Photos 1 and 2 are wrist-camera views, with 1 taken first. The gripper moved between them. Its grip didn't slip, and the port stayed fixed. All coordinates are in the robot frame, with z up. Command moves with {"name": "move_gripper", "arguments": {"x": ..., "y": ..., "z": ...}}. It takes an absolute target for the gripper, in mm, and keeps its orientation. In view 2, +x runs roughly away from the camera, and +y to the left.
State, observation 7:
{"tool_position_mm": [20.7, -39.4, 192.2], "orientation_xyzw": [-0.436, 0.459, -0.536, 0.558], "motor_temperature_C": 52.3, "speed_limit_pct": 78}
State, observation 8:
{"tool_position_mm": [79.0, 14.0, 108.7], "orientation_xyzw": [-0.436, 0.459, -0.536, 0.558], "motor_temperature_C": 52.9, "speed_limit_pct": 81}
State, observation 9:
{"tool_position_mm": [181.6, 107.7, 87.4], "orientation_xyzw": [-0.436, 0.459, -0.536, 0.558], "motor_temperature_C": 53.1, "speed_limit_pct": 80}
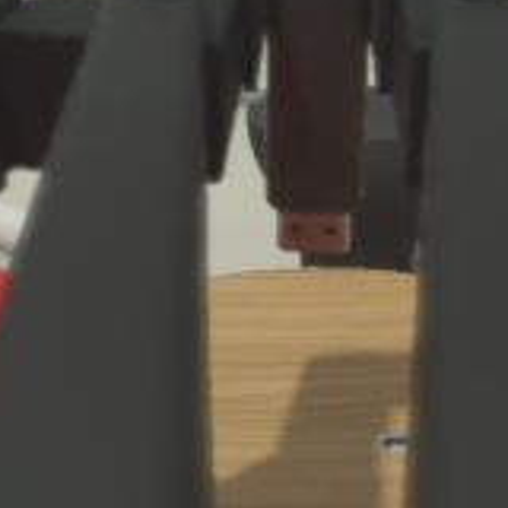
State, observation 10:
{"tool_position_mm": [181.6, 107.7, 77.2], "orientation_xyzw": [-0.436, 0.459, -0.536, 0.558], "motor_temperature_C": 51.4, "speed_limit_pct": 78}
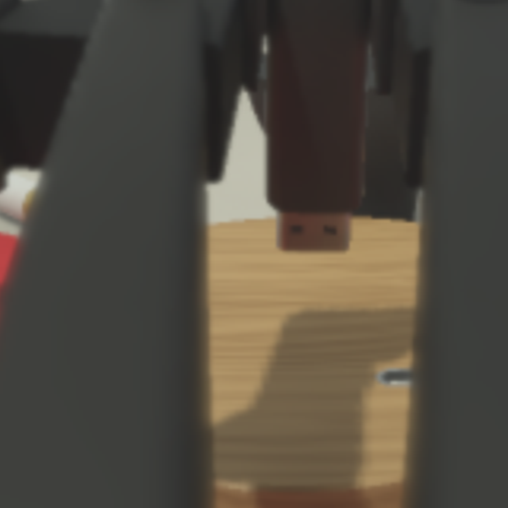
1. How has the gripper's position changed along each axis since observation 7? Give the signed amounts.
[160.9, 147.1, -115.0]

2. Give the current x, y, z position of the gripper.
[181.6, 107.7, 77.2]

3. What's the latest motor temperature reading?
51.4 C

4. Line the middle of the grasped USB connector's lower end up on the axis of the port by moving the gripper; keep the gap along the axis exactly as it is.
{"name": "move_gripper", "arguments": {"x": 183.6, "y": 95.5, "z": 77.2}}
